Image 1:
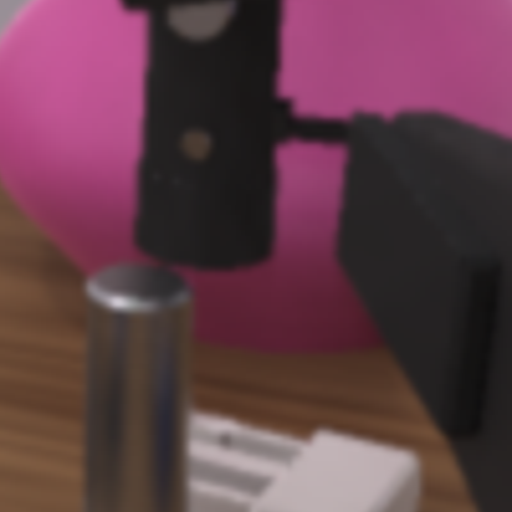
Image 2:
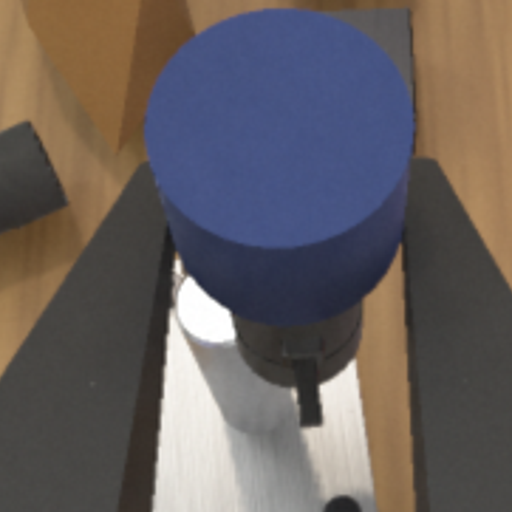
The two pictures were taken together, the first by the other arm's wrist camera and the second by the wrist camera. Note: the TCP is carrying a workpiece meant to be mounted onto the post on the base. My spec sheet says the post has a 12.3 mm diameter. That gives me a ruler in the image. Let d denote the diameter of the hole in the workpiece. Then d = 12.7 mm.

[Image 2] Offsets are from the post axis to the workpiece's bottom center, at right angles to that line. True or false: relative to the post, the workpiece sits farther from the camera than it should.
False
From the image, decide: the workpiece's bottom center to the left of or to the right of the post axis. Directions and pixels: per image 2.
right
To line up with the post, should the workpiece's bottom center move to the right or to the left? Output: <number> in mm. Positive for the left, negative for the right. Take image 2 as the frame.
8.9
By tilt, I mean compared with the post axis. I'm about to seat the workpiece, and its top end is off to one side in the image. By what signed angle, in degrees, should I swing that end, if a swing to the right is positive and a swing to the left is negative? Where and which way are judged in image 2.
-2.3°
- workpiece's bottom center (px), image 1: (203, 247)
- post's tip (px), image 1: (140, 281)
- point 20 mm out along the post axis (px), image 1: (144, 114)
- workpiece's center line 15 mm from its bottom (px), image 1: (209, 124)
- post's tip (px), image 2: (218, 301)
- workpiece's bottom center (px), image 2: (298, 327)
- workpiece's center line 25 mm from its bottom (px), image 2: (291, 256)
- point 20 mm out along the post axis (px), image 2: (196, 243)
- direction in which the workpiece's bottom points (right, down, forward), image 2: [0.01, 0.40, 0.91]
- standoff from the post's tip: 1.0 mm
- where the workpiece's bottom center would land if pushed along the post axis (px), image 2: (298, 329)
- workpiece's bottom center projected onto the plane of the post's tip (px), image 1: (203, 254)
